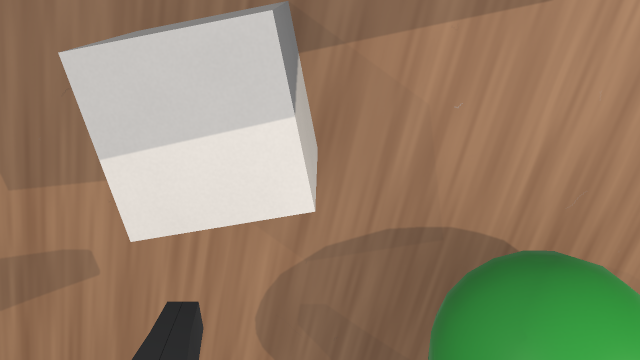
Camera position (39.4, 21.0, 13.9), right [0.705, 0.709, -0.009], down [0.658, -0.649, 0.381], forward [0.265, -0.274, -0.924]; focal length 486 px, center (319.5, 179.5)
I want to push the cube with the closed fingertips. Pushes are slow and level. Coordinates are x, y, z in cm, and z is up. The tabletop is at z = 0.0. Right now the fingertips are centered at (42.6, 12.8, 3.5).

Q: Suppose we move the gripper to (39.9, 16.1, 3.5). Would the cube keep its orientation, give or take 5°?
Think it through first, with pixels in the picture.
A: The push goes from (186, 311) to (185, 156).
In the picture, it goes mostly up.
The center of mass is at (216, 111). Projected to the push's height, it's at (203, 125).
The push's line passes left of the center of mass.
Pushing up, left of the center of mass, turns it clockwise.
Answer: No.

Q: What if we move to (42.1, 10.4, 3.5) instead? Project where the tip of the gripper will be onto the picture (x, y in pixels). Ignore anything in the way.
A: (115, 350)

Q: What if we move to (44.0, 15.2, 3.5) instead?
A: (286, 288)
